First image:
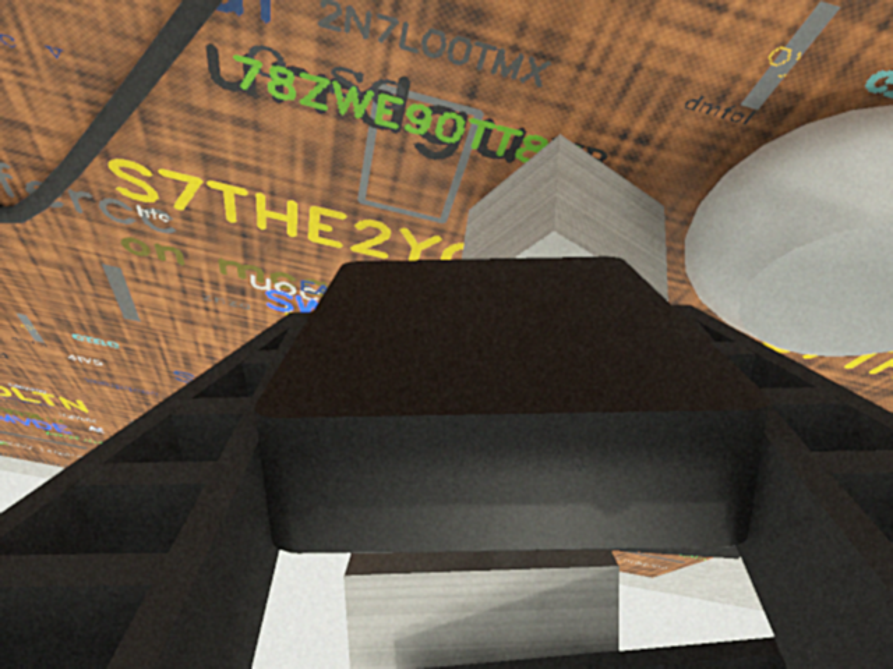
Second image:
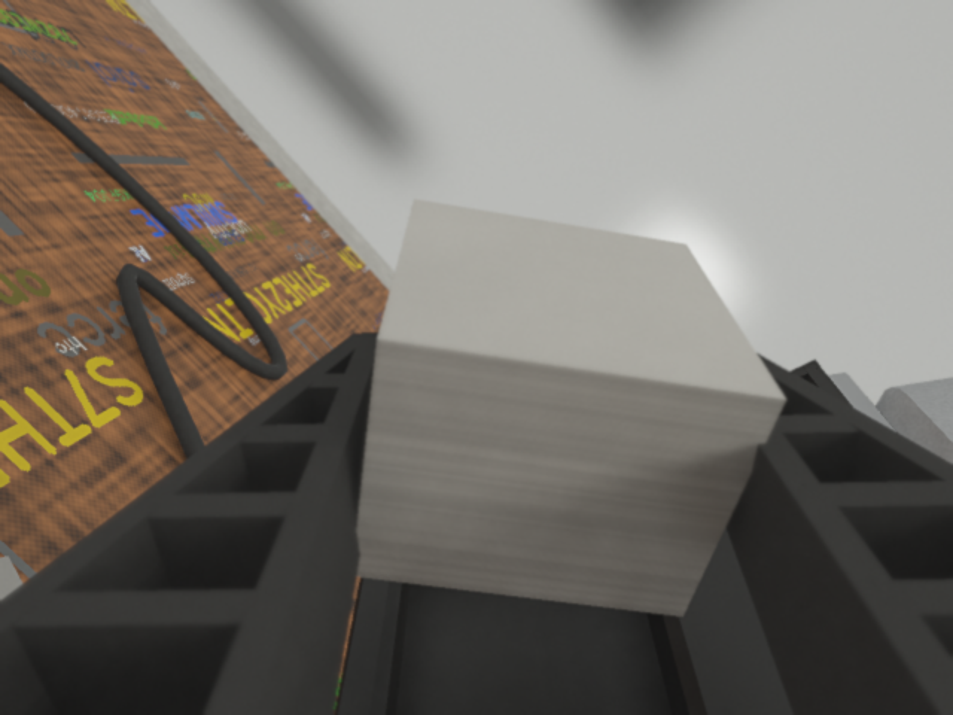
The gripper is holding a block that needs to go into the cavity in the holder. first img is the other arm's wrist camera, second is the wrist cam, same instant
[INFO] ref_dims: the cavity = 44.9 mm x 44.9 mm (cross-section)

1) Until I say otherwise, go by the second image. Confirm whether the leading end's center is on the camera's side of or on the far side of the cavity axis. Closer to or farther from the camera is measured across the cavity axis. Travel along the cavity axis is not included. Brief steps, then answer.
The second image: leading end at x=514, y=483, cavity at x=529, y=606
The first image: leading end at x=475, y=513, cavity at x=491, y=402
Let g be the gap along the axis, d the offset away from the second image's camera, and s the offset to the right in the second image
s ≈ -2.6 mm
In the second image it looks 17.8 mm out along the axis: 0.65 g + 0.76 d + 0.01 s = 17.8
In the first image it looks -2.8 mm across the axis (right is positive): -0.99 d + 0.12 s = -2.8
Solving: g = 24.5 mm, d = 2.5 mm
Final answer: far side

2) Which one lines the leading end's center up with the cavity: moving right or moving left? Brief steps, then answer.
Leading end at x=514, y=483, cavity at x=529, y=606
Gap along the axis ≈ 24.3 mm
Pushed straight in, it lands at x=514, y=594
Its miss has a component of 15.1 px left
Scale that way ≈ 5.89 px/mm
Offset = 15.1 / 5.89 = 2.6 mm
Final answer: right

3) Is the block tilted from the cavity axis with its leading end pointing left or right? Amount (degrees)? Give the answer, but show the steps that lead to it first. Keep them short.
Leading end at x=514, y=483
30 mm back along its center line: x=557, y=314
If it were straight, that would be at x=514, y=309
The difference has a component of 43.4 px right
At about 7.51 px/mm, that's 43.4 / 7.51 = 5.8 mm
Its tail end leans asin(5.8 / 30) = 11° that way, so its leading end points left
Final answer: 11 degrees left

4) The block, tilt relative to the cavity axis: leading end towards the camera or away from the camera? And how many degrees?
1 degree away
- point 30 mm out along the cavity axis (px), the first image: x=490, y=545
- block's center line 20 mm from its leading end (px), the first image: x=479, y=610
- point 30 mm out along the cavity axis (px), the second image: x=531, y=465
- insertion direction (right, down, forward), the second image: [0.03, 0.87, 0.50]
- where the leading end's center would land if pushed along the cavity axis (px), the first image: x=475, y=396
